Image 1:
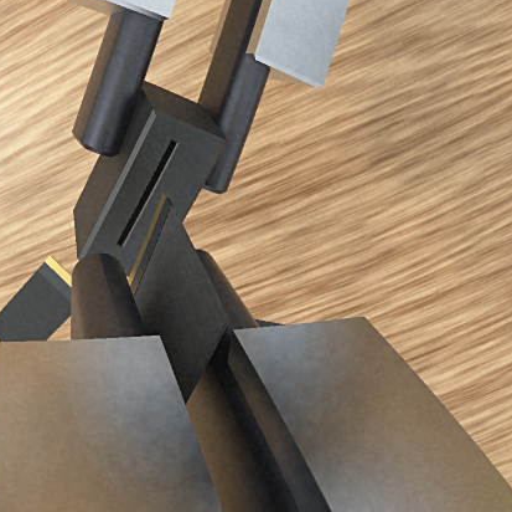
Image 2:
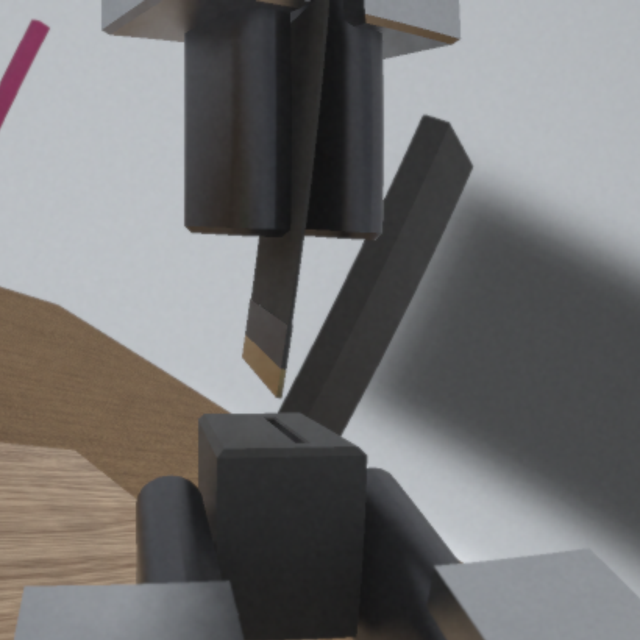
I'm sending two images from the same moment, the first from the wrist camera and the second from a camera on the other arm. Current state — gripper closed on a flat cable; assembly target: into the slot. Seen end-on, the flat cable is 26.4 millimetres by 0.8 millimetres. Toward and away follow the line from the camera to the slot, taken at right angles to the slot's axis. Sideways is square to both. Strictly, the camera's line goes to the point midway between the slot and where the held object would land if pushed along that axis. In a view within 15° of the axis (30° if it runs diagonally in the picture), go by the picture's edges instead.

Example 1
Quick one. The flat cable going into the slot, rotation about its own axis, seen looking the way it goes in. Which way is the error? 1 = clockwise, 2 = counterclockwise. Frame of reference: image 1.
2
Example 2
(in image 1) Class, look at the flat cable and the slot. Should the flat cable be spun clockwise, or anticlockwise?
clockwise
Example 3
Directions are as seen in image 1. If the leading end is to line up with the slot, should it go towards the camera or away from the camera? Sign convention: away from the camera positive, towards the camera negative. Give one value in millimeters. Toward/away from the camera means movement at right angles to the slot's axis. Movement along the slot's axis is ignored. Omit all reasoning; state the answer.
-8.2
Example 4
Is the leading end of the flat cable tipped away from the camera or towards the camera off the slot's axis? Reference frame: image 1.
away
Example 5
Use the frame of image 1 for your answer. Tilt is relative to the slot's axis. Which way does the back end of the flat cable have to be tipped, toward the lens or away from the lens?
Away from the lens
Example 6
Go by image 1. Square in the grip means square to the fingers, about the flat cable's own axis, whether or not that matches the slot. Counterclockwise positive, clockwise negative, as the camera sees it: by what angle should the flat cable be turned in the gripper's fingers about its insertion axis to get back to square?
19.3°
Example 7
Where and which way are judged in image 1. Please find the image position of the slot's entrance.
(146,196)
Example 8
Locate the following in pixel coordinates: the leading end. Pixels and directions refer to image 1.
(142,249)
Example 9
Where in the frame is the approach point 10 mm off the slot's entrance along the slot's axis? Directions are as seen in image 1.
(154,219)
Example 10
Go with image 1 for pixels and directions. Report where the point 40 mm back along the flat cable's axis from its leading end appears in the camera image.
(168,346)
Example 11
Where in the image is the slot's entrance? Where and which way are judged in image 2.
(284,428)
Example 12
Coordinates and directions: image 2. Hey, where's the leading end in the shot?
(259,375)
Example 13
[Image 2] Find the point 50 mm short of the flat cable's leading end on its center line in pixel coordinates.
(300,45)
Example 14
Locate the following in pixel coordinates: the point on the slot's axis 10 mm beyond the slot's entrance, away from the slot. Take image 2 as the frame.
(284,357)
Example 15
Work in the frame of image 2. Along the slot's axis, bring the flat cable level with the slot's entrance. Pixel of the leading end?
(259,421)
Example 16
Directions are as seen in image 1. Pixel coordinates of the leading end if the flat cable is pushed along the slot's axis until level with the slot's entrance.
(138,232)
